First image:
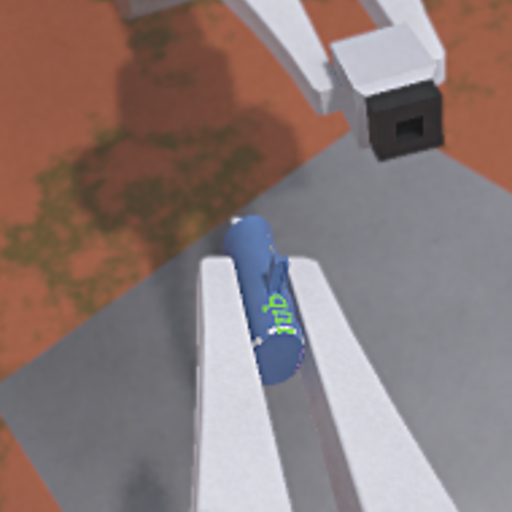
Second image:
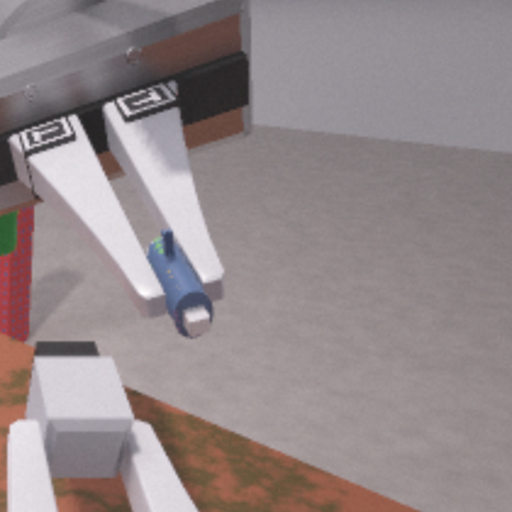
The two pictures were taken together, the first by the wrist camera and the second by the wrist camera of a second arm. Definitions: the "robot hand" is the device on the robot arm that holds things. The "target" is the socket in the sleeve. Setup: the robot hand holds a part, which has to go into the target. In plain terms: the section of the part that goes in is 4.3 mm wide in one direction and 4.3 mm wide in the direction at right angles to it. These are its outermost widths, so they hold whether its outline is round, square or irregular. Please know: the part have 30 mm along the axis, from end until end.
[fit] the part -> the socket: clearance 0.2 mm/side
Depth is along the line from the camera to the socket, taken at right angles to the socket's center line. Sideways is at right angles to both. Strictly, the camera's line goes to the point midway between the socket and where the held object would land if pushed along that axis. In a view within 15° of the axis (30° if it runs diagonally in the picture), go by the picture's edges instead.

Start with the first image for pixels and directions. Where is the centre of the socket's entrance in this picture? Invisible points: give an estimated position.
(409, 129)

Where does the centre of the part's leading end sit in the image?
(242, 227)

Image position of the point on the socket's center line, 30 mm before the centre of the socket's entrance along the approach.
(475, 240)

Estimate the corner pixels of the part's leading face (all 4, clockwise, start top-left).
(232, 217), (257, 217), (252, 236), (228, 236)

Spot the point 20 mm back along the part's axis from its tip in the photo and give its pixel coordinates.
(264, 310)

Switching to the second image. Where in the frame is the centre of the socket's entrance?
(61, 364)

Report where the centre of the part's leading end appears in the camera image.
(200, 327)

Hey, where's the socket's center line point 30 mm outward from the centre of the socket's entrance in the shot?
(39, 285)

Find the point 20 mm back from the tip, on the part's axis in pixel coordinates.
(173, 278)

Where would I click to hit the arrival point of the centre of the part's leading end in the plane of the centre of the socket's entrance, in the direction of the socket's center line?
(221, 367)

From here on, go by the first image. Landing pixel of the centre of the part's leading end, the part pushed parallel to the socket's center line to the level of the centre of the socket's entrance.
(230, 179)

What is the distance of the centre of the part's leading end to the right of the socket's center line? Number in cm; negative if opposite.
-3.22

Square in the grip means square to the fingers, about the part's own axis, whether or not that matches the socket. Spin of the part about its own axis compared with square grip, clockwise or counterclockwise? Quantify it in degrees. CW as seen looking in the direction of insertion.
Unclear from this view: probably between 5.0 deg clockwise and 27.0 deg counterclockwise. I'd look again from closer, or from another side.

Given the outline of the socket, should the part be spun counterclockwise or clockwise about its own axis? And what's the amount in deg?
Can't tell exactly from this view: somewhere between 6.0 deg counterclockwise and 38.0 deg counterclockwise. I'd look again from closer, or from another side.
